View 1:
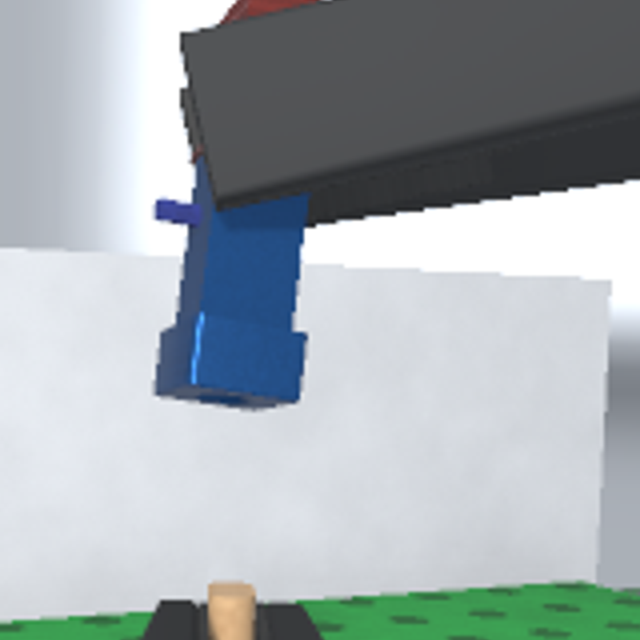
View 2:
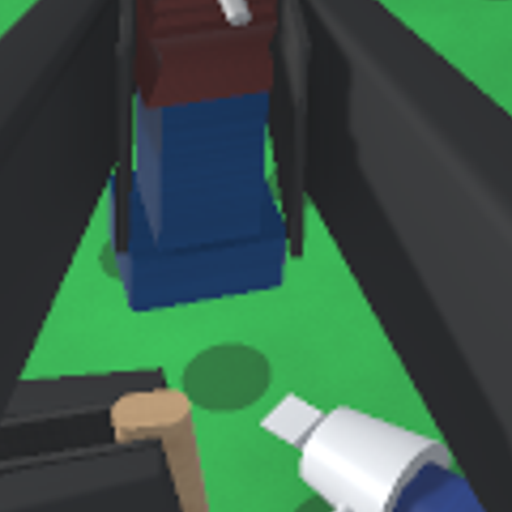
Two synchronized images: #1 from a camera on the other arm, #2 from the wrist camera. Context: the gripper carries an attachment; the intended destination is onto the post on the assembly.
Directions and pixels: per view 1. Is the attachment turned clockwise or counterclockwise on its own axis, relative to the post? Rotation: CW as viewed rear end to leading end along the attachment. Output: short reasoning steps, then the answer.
Across its leading end, its midline runs from (168, 390) to (278, 407)
Matched to the post, that would run from (166, 391) to (280, 406)
So it's rolled about 14° counterclockwise
Final answer: counterclockwise
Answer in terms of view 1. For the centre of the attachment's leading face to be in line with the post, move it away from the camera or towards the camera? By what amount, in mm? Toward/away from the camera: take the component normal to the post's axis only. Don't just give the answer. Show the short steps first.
View 1: leading end at (223, 399), post at (231, 589)
View 2: leading end at (194, 256), post at (150, 408)
Let g be the gap along the axis, d the offset away from view 1's camera, and s the offset to the right in view 1
s ≈ -1.7 mm
In view 1 it looks 24.0 mm out along the axis: 0.98 g + 0.19 d = 24.0
In view 2 it looks 8.9 mm across the axis (right is positive): 0.98 d - 0.2 s = 8.9
Solving: g = 22.8 mm, d = 8.7 mm
Final answer: towards, 8.7 mm
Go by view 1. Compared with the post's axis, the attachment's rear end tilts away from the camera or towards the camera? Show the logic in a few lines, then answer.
If it were straight, the attachment would be seen about 86° from end-on
It's seen about 96° from end-on
Its rear end leans 96 - 86 = 10° away from the camera, so its leading end points towards the camera
Final answer: away
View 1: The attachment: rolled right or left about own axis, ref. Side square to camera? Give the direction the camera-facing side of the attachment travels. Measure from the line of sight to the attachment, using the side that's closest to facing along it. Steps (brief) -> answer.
Across its leading end, its midline runs from (168, 390) to (278, 407)
Square to the camera, that would run from (166, 391) to (280, 406)
So it's rolled about 15° right
Final answer: right
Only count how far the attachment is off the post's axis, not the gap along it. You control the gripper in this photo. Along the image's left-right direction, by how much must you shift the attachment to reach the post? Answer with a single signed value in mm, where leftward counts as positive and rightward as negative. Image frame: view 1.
-1.7 mm
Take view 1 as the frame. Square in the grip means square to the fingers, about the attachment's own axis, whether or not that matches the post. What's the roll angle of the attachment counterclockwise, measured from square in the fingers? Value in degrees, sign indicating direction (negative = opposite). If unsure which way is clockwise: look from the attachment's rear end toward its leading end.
14
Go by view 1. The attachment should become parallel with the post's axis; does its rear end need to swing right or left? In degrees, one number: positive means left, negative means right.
5
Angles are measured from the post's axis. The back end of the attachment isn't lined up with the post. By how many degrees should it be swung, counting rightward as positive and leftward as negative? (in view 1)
-5°
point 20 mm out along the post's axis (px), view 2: (126, 289)
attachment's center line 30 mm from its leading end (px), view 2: (201, 67)
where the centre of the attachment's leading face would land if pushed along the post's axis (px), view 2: (217, 393)
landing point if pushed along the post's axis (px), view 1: (218, 576)
